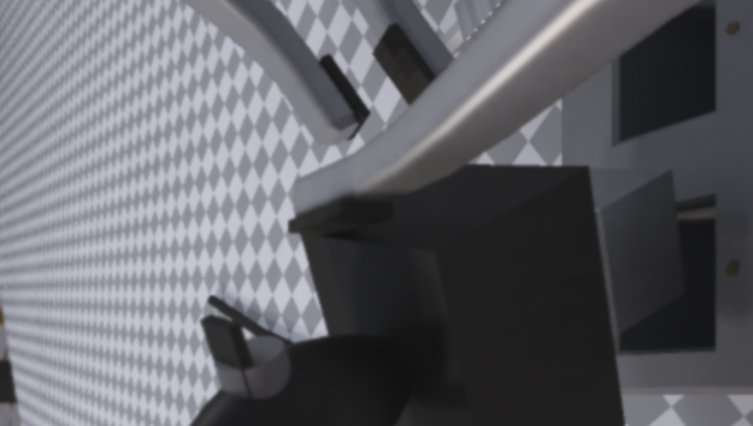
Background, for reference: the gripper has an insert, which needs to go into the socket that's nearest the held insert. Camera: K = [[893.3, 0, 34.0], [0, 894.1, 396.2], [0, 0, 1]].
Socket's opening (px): [660, 279]
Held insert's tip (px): [633, 227]
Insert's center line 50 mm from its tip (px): [412, 356]
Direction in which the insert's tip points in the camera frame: [0.86, -0.46, 0.20]
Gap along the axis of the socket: 6 mm
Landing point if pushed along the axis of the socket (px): [661, 228]
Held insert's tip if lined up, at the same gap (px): [632, 278]
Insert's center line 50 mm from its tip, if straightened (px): [379, 215]
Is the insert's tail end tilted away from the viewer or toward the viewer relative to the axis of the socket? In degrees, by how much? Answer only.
Toward, 6°
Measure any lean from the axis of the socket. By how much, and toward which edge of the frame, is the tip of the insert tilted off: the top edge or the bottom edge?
27° toward the top edge
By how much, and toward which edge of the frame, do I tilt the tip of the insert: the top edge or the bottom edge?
27° toward the bottom edge
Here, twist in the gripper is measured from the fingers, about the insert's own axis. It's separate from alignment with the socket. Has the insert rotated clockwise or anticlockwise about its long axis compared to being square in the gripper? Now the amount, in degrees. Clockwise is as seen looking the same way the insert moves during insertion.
Clockwise, 16°
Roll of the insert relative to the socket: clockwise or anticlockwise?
Clockwise
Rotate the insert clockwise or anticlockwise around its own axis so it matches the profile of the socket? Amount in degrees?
Anticlockwise, 16°
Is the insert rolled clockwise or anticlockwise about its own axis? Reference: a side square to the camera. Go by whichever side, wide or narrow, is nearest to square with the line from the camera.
Clockwise
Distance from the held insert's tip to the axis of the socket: 9 mm
